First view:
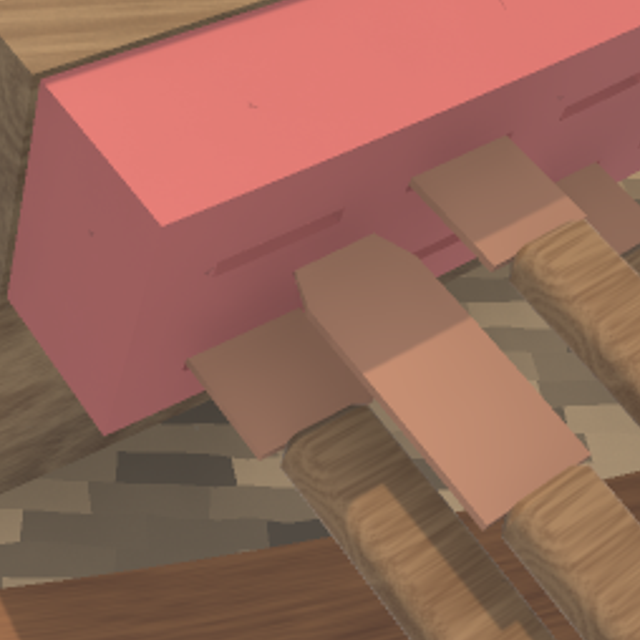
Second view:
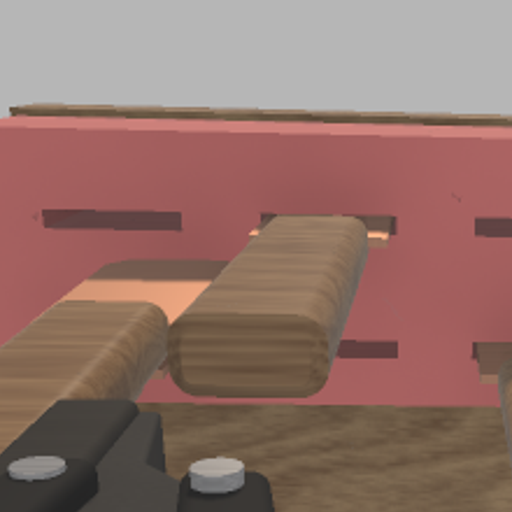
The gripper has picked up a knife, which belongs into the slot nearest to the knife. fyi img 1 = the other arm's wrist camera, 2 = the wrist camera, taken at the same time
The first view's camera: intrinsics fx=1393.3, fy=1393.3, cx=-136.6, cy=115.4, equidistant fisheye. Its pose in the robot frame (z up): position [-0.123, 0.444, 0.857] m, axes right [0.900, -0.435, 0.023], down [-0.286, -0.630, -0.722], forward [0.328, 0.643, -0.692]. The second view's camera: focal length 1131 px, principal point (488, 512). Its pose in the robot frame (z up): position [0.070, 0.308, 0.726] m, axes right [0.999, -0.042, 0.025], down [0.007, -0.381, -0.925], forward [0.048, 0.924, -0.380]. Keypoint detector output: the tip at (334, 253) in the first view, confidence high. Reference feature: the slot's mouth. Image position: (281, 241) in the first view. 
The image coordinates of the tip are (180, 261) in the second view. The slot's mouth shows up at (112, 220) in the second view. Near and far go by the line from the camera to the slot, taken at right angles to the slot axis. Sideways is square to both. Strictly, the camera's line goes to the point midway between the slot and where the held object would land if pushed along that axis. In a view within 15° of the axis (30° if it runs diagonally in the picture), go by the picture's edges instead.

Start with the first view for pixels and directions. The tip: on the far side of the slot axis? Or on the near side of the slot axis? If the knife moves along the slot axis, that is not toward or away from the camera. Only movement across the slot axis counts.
far side
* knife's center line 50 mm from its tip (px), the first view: (520, 469)
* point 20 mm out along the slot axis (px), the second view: (83, 235)
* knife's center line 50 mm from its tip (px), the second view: (120, 321)
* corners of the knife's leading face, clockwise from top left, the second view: (133, 258), (226, 260), (226, 264), (133, 263)
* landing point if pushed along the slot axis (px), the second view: (181, 260)

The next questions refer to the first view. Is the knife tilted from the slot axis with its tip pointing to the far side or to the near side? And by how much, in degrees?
near side, 1 degree

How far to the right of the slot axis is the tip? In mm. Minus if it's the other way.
6
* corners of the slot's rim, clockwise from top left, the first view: (217, 262), (345, 207), (339, 222), (212, 277)
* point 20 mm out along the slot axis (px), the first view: (354, 327)
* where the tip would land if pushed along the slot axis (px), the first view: (328, 246)

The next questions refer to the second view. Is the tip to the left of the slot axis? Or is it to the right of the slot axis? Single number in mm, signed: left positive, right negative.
-13

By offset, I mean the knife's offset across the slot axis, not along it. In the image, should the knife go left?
Yes
